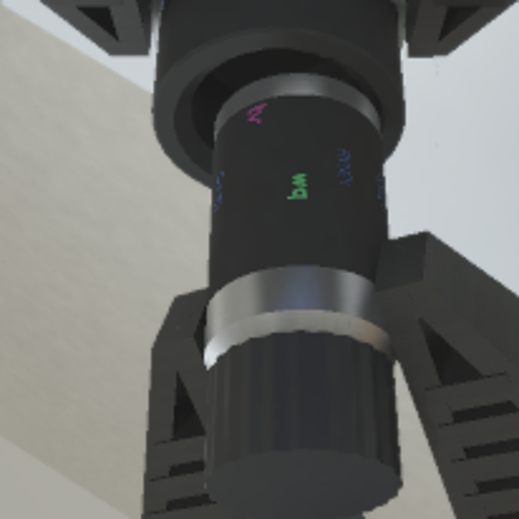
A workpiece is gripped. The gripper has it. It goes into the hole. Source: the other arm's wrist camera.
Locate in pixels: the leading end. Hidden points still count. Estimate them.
(297, 121)

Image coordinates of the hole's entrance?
(279, 126)

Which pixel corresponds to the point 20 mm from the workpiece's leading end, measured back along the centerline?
(299, 256)

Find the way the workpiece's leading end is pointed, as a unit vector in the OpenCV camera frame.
[-0.01, -0.85, 0.53]

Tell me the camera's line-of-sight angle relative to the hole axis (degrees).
47.6

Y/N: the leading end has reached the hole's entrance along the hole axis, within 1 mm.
Yes

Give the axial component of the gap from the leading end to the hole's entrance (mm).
0.1

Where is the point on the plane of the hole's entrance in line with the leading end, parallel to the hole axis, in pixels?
(297, 120)

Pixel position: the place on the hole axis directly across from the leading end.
(279, 127)

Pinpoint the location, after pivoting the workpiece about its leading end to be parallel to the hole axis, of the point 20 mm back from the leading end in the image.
(299, 256)

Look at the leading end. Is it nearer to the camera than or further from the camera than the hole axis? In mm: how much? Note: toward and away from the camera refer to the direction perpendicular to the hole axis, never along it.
1.1 mm nearer

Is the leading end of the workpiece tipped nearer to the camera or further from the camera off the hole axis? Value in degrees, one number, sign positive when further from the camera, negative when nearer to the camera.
0.0
